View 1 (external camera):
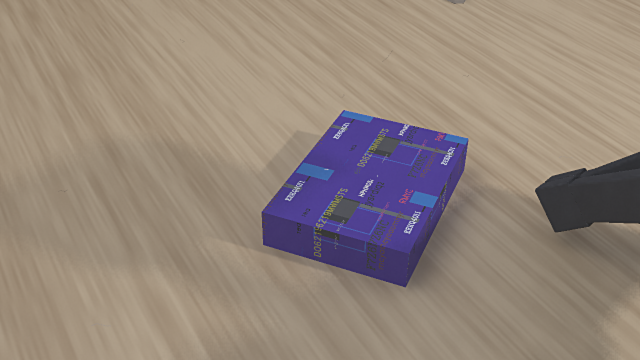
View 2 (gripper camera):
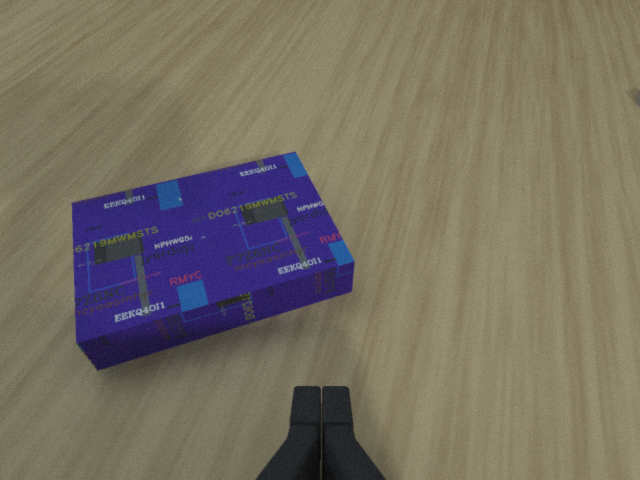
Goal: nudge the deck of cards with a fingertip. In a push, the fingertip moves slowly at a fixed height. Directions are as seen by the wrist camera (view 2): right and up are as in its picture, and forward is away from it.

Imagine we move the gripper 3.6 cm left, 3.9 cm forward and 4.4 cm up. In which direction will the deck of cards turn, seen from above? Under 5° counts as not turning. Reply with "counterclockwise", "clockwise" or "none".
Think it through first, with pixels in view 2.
The push goes from [321, 421] to [227, 265].
In view 2, it goes mostly up.
The center of mass is at [209, 246]. Projected to the push's height, it's at [207, 238].
The push's line passes through the center of mass.
Pushing up, through the center of mass, slides it with almost no turn.
Answer: none

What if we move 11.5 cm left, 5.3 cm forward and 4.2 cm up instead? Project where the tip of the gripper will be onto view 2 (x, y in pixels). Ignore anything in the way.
[37, 268]

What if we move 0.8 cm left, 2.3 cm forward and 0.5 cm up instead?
[299, 380]
